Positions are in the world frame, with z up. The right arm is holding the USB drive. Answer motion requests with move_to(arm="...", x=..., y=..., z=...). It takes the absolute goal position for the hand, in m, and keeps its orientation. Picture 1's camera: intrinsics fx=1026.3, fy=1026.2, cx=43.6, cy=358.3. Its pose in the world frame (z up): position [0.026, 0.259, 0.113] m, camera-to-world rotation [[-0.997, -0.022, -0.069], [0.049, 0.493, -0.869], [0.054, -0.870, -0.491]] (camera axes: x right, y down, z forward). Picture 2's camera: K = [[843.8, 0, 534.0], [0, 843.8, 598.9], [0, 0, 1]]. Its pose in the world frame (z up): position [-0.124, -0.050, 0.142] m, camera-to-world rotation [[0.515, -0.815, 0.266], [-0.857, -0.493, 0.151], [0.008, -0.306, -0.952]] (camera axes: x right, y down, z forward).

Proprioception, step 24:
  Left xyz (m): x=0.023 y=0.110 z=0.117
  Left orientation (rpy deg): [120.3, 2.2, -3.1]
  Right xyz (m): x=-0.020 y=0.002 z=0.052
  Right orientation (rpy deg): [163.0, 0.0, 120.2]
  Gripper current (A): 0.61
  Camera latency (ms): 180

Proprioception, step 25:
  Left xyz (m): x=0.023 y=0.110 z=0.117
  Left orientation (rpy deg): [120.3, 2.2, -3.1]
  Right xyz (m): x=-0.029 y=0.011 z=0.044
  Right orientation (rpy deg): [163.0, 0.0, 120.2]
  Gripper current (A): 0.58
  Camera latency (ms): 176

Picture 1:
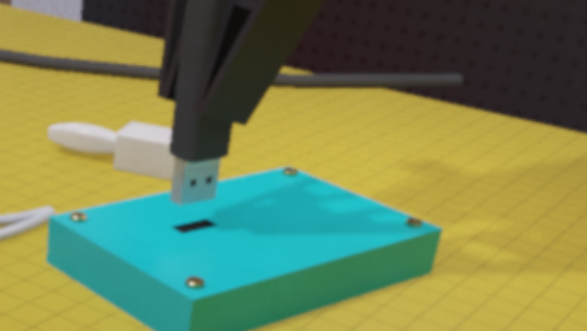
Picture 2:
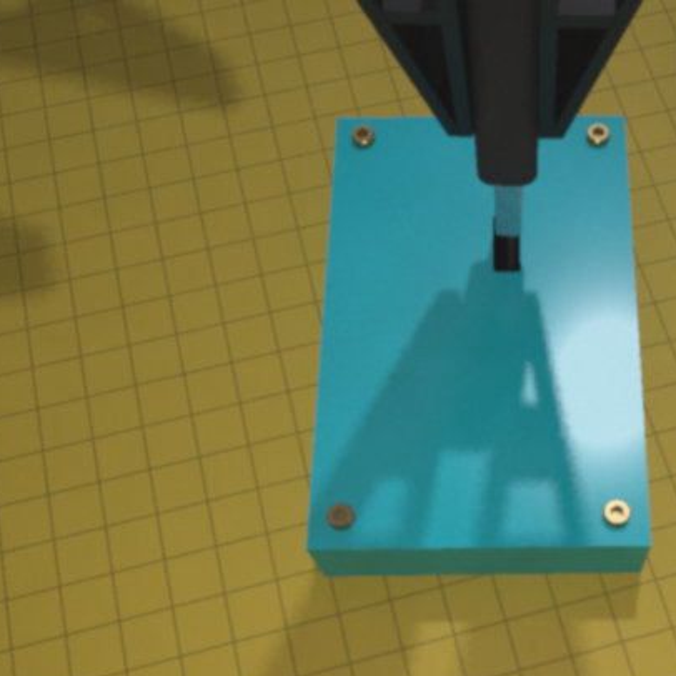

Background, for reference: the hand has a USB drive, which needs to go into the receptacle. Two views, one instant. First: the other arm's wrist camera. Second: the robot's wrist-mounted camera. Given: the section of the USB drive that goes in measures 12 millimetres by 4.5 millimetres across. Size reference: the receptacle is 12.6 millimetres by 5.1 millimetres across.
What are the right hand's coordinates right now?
x=-0.029 y=0.011 z=0.044
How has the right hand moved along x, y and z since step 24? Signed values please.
x=-0.009 y=0.009 z=-0.008
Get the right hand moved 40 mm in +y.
move_to(arm="right", x=-0.029, y=0.051, z=0.044)
